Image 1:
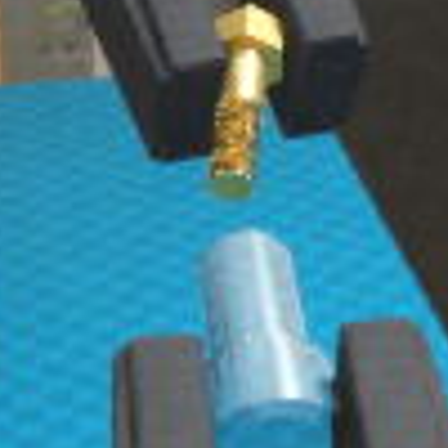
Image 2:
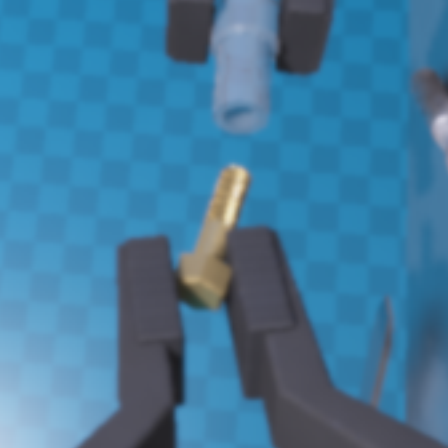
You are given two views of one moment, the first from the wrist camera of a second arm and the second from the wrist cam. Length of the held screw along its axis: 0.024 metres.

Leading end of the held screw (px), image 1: x=230, y=187
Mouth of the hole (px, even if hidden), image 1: x=244, y=264
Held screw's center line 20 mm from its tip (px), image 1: x=247, y=55
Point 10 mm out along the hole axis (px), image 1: x=232, y=196
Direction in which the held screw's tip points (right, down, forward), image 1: [-0.12, 0.77, -0.63]
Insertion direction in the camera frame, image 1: [0.09, 0.71, -0.70]
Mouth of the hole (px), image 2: x=240, y=117
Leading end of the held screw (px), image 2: x=237, y=176
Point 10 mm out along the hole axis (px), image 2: x=237, y=167
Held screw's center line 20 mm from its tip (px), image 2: x=202, y=276
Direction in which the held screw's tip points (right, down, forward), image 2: [0.32, -0.74, 0.59]
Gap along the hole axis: 12 mm
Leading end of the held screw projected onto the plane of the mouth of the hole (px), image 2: x=240, y=117
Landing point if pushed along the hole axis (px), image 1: x=244, y=265
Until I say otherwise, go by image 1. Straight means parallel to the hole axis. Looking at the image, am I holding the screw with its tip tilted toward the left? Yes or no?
Yes
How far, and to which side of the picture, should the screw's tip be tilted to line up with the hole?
13° to the right
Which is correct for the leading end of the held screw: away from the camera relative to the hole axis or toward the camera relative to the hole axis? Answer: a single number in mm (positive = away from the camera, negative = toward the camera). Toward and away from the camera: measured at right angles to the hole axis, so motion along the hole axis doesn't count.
0
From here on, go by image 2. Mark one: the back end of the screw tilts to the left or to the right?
left
